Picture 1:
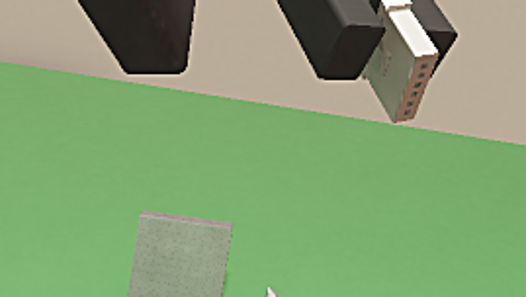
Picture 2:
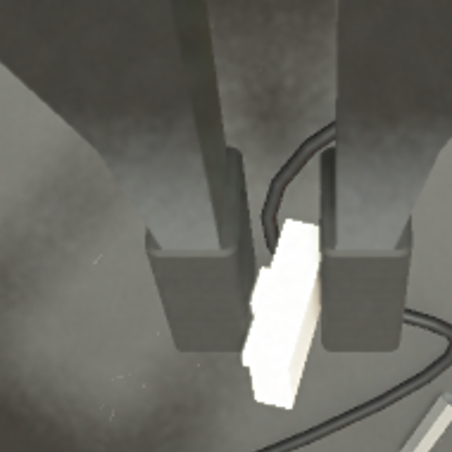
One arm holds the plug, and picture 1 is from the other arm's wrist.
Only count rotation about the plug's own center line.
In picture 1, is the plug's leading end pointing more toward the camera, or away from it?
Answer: Toward

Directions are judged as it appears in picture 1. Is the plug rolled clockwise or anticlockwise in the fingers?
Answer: Anticlockwise

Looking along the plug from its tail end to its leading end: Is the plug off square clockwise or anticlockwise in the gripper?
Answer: Clockwise
